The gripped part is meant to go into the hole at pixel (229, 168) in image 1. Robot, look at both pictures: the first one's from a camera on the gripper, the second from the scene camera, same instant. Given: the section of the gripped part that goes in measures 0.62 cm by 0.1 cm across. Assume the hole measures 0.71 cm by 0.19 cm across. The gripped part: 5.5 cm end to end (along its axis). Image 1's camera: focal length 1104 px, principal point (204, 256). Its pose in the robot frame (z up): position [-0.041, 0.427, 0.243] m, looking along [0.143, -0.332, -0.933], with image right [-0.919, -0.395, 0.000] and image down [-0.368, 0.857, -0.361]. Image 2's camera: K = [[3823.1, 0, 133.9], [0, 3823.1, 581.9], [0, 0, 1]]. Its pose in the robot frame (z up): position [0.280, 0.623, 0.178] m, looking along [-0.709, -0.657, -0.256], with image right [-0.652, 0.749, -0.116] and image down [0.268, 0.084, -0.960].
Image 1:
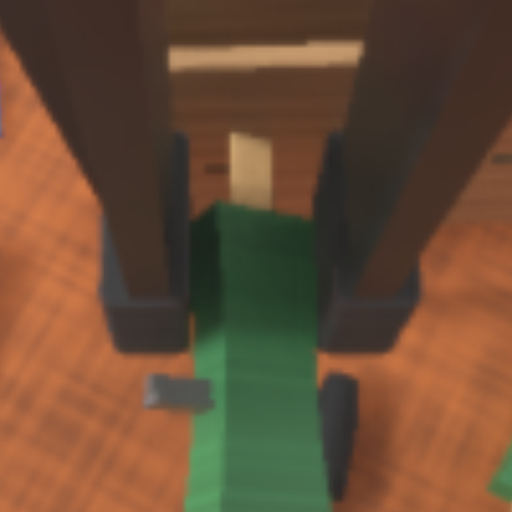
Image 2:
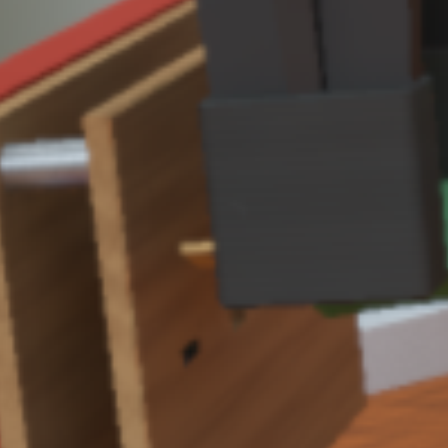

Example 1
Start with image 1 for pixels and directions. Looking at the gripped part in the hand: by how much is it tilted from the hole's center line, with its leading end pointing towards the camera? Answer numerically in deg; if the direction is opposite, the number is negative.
0
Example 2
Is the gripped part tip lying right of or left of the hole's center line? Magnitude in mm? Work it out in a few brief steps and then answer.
Leading end at (250, 138), hole at (229, 168)
Gap along the axis ≈ 0.3 mm
Pushed straight in, it lands at (250, 136)
Its miss has a component of 22.7 px right
Scale that way ≈ 7.06 px/mm
Offset = 22.7 / 7.06 = 3.2 mm
Final answer: Right, 3.2 mm
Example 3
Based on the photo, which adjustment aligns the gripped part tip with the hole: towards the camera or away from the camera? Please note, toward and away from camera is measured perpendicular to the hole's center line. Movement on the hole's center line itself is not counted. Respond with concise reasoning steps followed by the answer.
Image 1: leading end at (250, 138), hole at (229, 168)
Image 2: leading end at (189, 255), hole at (191, 351)
Let g be the gap along the axis, d the offset away from image 1's camera, and s the offset to the right in image 1
s ≈ 3.2 mm
In image 1 it looks -3.9 mm out along the axis: 0.9 g + 0.43 d = -3.9
In image 2 it looks -10.1 mm across the axis (down is positive): 0.97 d - 0.26 s = -10.1
Solving: g = 0.2 mm, d = -9.6 mm
Final answer: Away
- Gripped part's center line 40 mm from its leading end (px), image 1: (255, 426)
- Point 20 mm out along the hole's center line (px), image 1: (236, 297)
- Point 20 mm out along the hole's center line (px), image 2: (376, 340)
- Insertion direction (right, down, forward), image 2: [-0.96, 0.04, 0.29]
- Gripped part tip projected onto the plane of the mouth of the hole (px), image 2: (187, 255)
